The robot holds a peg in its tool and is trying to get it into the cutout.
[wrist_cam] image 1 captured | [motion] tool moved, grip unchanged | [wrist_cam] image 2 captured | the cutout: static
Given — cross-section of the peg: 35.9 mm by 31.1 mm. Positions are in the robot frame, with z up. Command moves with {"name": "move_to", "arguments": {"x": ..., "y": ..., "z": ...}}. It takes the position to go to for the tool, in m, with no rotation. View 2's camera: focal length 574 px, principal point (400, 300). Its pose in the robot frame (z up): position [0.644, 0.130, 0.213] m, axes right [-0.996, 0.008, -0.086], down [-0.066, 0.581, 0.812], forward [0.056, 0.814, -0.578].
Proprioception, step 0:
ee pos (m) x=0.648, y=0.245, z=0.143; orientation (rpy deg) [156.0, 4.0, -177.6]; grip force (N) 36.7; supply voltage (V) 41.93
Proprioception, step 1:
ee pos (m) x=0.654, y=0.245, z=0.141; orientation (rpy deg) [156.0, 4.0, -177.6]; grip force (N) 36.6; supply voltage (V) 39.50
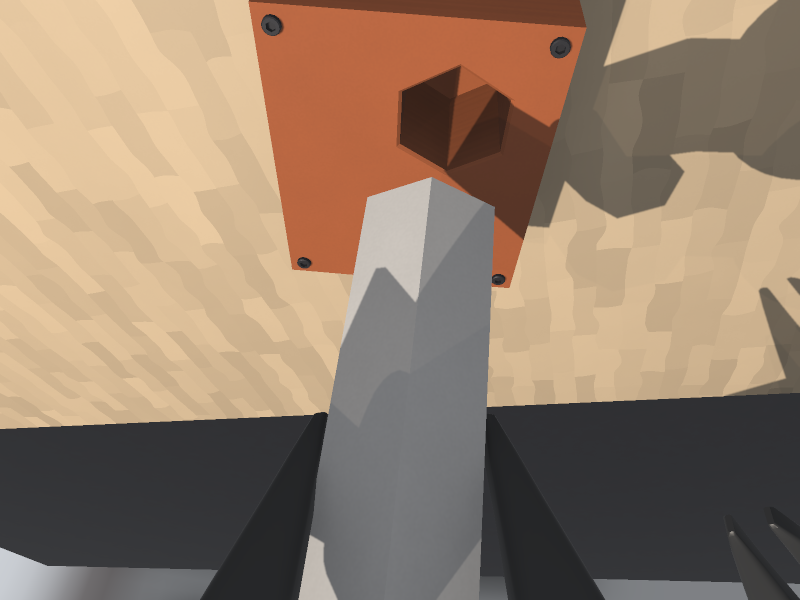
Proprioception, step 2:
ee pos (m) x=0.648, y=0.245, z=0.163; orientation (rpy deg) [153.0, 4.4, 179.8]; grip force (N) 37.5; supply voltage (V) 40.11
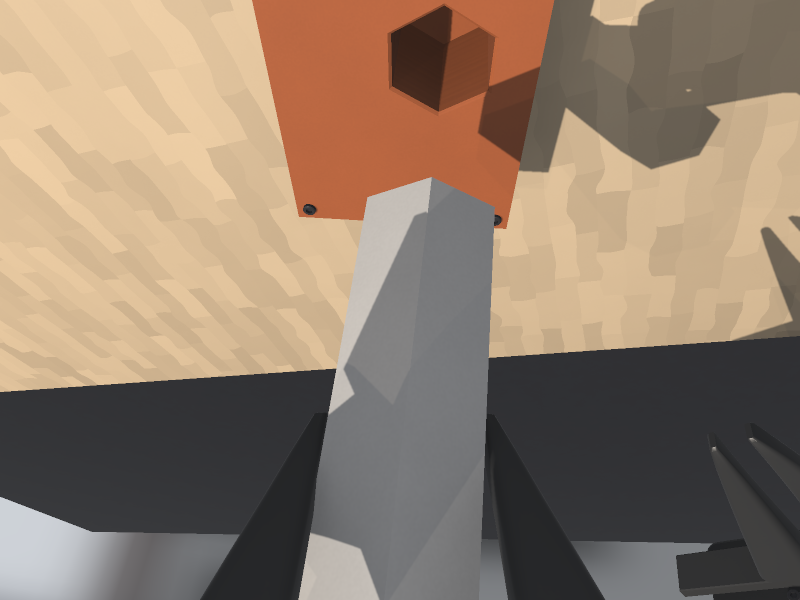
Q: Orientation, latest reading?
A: [153.0, 4.4, 179.8]

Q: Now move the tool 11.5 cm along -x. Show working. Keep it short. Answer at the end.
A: Now at x=0.648, y=0.245, z=0.163
Move by x=-0.115, y=0.000, z=0.000
x: 0.648 - 0.115 = 0.533
y: 0.245 + 0.000 = 0.245
z: 0.163 + 0.000 = 0.163
=> {"name": "move_to", "arguments": {"x": 0.533, "y": 0.245, "z": 0.163}}

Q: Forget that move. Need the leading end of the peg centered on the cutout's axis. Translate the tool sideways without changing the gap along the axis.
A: {"name": "move_to", "arguments": {"x": 0.648, "y": 0.242, "z": 0.163}}
